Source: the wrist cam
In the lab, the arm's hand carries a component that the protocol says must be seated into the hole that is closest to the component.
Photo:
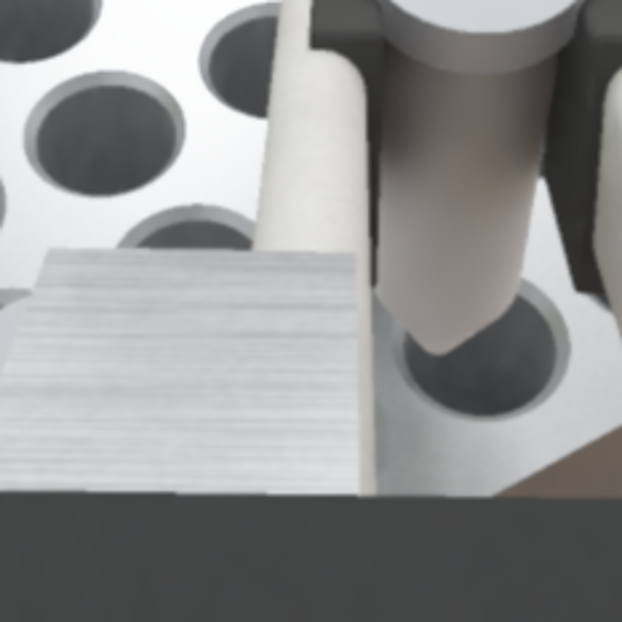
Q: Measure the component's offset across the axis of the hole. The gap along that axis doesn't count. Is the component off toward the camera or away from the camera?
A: toward the camera

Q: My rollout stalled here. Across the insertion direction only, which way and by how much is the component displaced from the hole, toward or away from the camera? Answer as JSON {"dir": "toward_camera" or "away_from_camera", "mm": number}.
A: {"dir": "toward_camera", "mm": 6}

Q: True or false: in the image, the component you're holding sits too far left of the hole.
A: True

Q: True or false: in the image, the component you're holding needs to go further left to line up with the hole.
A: False
